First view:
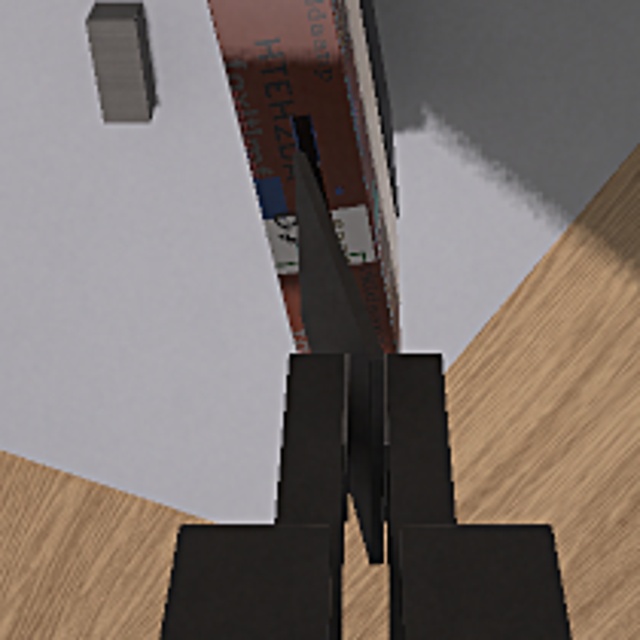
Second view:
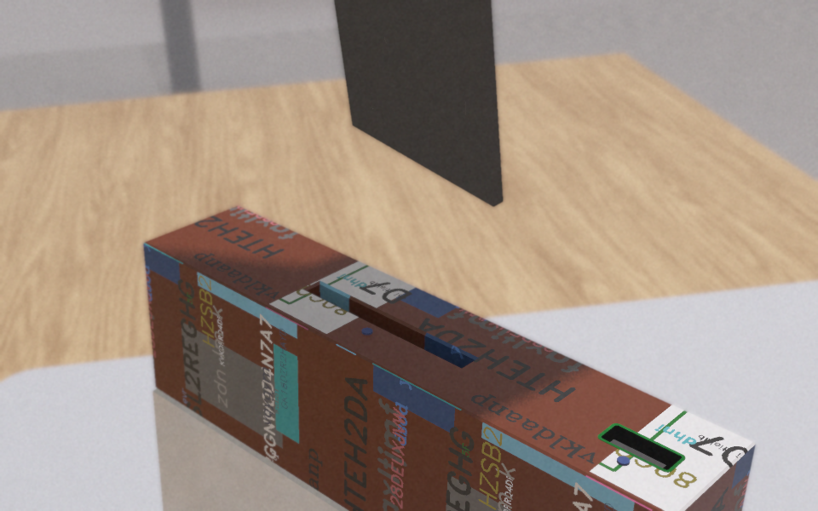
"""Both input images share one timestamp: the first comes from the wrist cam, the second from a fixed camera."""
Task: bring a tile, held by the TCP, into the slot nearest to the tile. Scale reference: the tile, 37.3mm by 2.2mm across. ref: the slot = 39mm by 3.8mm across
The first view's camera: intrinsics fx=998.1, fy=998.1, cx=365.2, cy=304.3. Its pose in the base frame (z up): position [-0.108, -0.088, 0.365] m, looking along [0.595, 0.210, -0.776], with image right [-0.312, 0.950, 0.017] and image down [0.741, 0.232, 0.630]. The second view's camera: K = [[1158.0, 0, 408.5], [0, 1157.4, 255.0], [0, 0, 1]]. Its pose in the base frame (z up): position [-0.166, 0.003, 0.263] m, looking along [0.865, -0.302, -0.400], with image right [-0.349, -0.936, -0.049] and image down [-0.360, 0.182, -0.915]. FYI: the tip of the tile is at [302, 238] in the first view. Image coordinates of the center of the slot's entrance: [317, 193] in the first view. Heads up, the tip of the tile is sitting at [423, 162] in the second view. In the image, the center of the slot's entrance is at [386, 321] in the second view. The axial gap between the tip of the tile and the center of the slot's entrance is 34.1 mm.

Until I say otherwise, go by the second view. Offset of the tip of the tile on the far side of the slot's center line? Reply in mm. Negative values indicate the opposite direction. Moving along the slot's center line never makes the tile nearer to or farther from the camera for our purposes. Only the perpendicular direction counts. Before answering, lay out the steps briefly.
The second view: leading end at [423, 162], slot at [386, 321]
The first view: leading end at [302, 238], slot at [317, 193]
Let g be the gap along the axis, d the offset away from the second view's camera, and s the offset to the right in the second view
s ≈ 5.6 mm
In the second view it looks 26.8 mm out along the axis: 0.86 g + 0.51 d - 0.01 s = 26.8
In the first view it looks -2.1 mm across the axis (right is positive): -0.55 d - 0.84 s = -2.1
Solving: g = 34.0 mm, d = -4.7 mm
Answer: -4.7
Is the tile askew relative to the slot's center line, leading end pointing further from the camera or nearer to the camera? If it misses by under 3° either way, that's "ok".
further
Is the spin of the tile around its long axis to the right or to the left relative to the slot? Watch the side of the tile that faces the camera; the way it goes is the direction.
left
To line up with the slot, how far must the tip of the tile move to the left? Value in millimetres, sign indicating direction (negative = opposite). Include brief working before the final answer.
Leading end at [423, 162], slot at [386, 321]
Gap along the axis ≈ 34.1 mm
Pushed straight in, it lands at [416, 336]
Its miss has a component of 30.5 px to the right
Scale that way ≈ 5.47 px/mm
Offset = 30.5 / 5.47 = 5.6 mm
Answer: +5.6
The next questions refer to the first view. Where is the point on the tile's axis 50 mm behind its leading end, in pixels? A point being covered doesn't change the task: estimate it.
[347, 377]
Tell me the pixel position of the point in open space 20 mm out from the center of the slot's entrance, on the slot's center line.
[313, 235]
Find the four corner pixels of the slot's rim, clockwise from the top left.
[292, 118], [309, 115], [340, 263], [324, 265]
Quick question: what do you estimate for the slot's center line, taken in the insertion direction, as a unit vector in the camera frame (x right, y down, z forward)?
[0.00, -0.55, 0.84]
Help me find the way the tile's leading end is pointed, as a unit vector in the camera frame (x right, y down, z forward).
[-0.20, -0.50, 0.84]
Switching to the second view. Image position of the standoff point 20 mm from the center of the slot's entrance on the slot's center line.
[388, 224]
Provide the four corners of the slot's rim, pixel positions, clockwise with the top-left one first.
[305, 289], [320, 282], [475, 357], [461, 366]
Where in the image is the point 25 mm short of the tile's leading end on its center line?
[408, 25]
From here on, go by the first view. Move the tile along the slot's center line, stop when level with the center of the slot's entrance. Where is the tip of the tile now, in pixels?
[310, 166]
